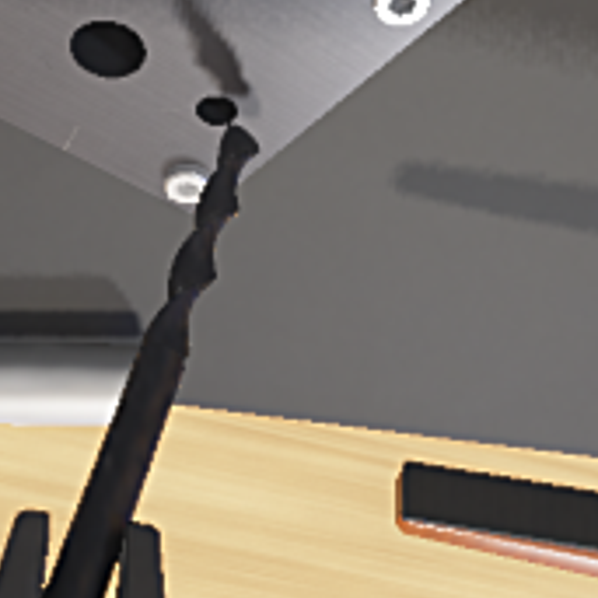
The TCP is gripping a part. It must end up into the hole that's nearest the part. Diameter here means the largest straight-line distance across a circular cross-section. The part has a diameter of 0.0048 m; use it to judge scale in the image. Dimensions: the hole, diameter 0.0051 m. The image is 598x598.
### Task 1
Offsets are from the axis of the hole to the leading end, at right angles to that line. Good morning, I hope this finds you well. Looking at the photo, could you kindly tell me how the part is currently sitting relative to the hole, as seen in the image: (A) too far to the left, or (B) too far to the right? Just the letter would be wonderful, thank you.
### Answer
B
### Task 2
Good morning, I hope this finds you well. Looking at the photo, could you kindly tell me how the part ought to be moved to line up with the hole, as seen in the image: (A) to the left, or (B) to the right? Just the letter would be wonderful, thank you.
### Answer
A
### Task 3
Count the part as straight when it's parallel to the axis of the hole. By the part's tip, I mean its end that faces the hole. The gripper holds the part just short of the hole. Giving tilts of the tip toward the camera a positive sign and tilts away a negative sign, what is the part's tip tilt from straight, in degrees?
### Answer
-16°
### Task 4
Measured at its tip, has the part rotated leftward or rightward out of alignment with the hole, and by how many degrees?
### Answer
Rightward, 9°
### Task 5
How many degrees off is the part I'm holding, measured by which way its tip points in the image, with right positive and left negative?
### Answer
9°
